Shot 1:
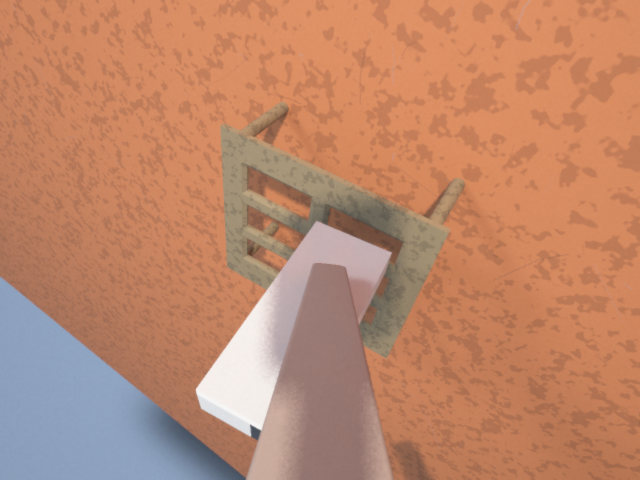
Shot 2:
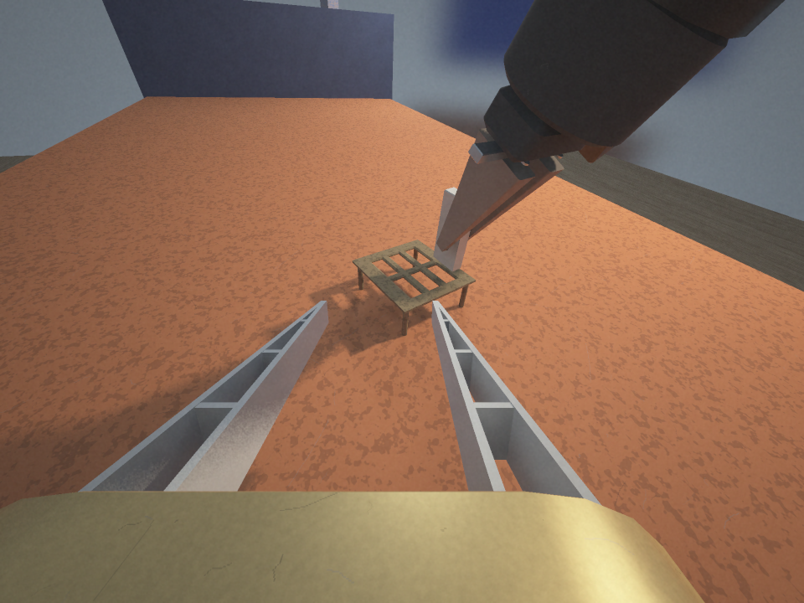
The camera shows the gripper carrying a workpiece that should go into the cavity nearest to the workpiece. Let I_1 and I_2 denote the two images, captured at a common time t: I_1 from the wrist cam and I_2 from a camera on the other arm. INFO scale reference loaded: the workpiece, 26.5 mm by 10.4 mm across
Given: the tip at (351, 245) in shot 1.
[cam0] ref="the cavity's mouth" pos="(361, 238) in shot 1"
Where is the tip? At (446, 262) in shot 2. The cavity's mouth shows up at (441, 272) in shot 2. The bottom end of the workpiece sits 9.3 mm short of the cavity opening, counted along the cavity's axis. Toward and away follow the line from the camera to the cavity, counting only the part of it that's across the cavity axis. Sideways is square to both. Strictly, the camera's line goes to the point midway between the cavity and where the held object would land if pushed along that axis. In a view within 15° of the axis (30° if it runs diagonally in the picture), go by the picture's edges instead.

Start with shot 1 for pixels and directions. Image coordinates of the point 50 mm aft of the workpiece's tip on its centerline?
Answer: (275, 371)
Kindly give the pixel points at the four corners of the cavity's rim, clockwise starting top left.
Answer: (328, 208), (402, 244), (393, 267), (324, 232)
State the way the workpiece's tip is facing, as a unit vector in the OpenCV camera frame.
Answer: [0.44, -0.65, 0.62]
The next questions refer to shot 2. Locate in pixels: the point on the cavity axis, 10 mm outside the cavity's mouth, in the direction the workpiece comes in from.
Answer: (442, 263)
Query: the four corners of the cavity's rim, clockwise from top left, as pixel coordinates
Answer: (426, 267), (436, 263), (456, 277), (446, 282)
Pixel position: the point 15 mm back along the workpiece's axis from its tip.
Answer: (449, 249)
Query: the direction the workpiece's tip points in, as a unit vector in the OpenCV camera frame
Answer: [-0.06, 0.70, 0.71]
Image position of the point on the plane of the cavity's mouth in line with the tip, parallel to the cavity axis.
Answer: (445, 271)
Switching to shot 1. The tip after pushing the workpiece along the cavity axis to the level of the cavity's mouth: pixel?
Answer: (364, 229)
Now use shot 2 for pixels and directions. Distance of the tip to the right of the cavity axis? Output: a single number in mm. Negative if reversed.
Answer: 3.3
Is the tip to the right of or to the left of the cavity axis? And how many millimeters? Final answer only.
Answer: right, 3.3 mm
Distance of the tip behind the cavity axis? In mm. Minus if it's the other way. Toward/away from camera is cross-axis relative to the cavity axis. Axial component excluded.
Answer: 3.2
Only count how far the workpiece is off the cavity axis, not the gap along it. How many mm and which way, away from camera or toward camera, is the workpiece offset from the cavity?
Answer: 3.2 mm away from the camera.
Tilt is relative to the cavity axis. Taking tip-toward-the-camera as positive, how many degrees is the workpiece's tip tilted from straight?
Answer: -4.4 degrees
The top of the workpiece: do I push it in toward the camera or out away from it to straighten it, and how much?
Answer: Out away from the camera, 4.4 degrees
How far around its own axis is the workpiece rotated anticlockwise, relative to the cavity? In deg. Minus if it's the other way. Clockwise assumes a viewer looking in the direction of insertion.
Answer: 1.2
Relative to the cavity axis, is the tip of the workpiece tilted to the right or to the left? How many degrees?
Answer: left, 1.8°
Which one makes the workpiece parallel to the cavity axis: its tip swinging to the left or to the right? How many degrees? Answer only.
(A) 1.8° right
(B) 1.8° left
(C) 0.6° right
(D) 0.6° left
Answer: A
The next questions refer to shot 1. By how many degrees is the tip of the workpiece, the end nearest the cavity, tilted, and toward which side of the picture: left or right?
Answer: 4.7° to the left
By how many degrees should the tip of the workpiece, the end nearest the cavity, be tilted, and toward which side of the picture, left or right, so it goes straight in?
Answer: 4.7° to the right
